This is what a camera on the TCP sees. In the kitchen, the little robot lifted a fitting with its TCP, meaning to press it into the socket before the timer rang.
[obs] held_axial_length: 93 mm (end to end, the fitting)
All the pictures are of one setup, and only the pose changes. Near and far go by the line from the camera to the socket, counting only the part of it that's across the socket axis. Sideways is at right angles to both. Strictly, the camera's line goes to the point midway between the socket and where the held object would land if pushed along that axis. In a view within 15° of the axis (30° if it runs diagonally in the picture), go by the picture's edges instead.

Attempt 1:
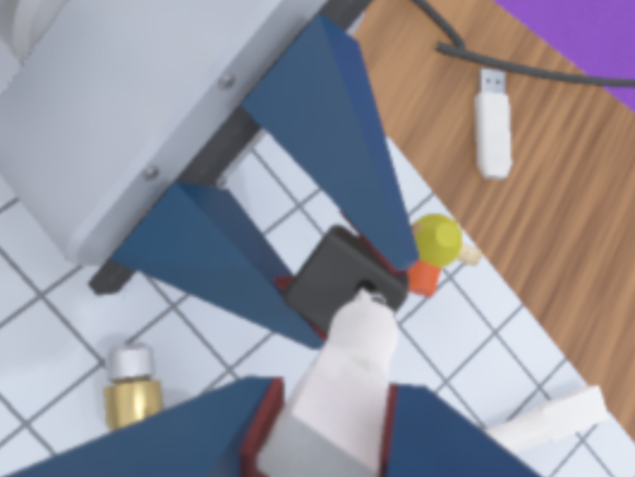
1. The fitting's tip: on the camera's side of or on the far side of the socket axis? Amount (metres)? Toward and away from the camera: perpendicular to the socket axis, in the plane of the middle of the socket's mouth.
Far side, 0.0019 m
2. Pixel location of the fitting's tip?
(375, 301)

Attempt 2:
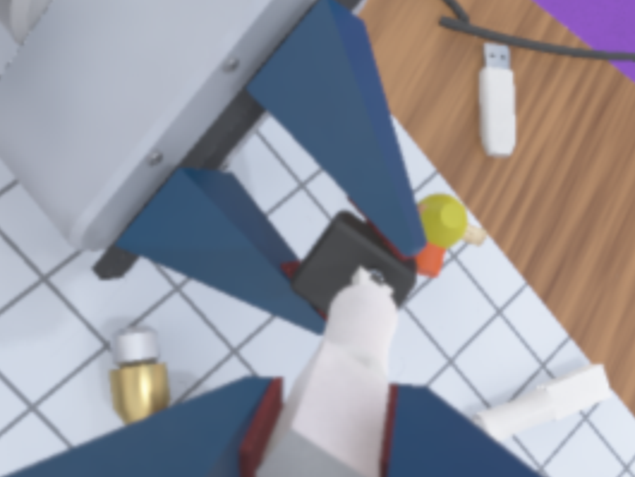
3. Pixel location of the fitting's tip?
(374, 277)

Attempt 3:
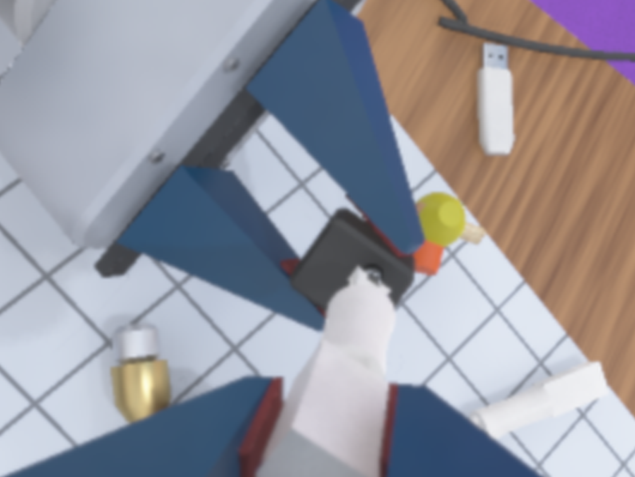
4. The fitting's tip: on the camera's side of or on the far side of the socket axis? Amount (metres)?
0.0000 m
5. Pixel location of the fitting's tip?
(371, 277)

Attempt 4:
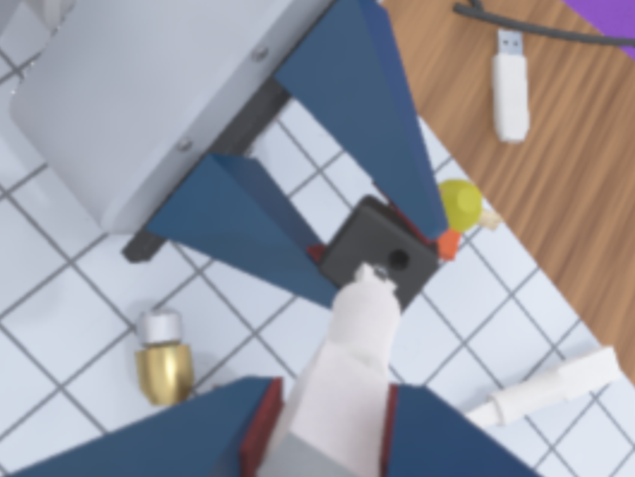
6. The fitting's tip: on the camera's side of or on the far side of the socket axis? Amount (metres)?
Far side, 0.0019 m
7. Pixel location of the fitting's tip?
(378, 273)

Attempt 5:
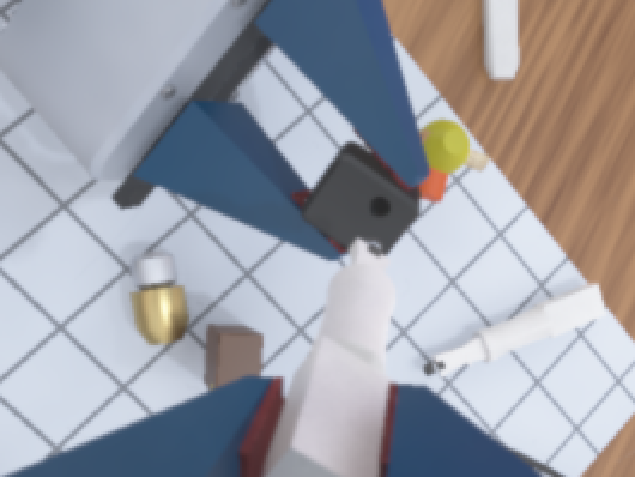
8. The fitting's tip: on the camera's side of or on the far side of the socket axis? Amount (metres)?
Far side, 0.0043 m
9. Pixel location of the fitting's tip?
(372, 246)

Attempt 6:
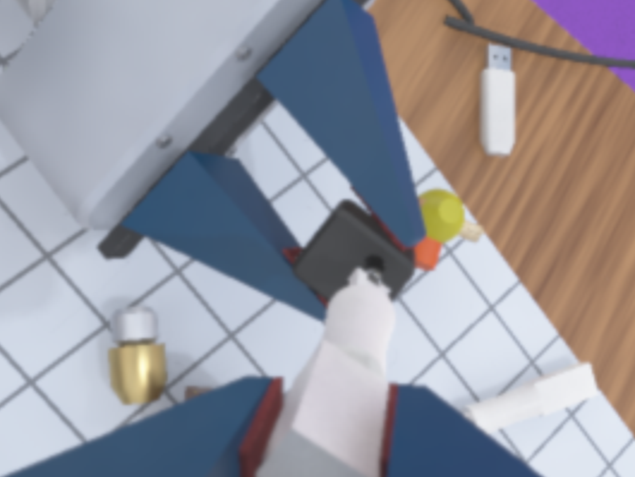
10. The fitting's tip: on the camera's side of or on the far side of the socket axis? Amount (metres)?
Far side, 0.0013 m
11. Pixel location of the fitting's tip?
(371, 277)

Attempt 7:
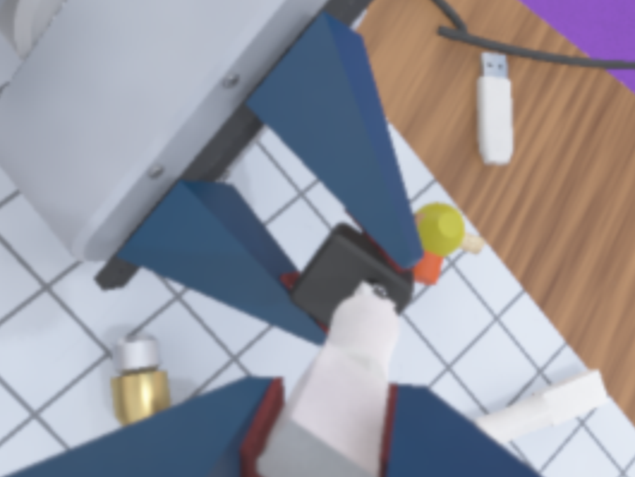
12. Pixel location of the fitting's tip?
(377, 293)

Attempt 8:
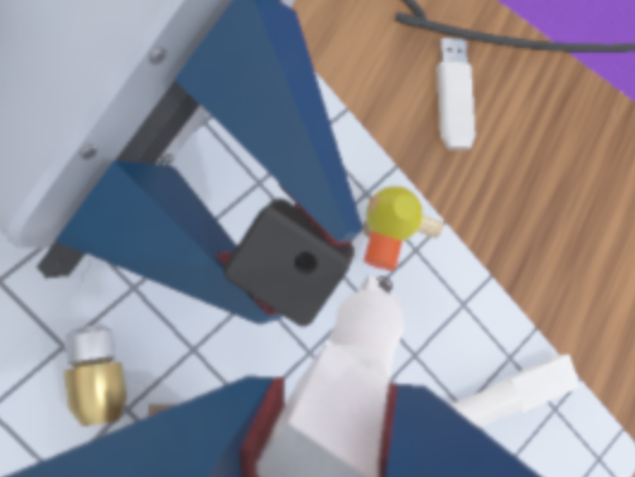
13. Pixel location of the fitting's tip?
(383, 285)
